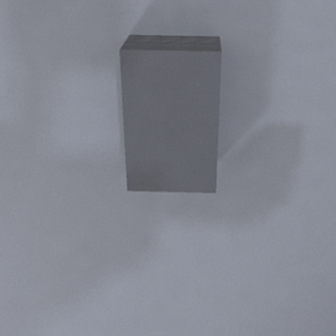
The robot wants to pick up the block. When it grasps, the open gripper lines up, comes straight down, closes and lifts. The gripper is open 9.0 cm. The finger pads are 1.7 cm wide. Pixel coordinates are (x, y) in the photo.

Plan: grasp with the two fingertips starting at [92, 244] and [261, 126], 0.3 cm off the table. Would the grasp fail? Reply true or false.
true
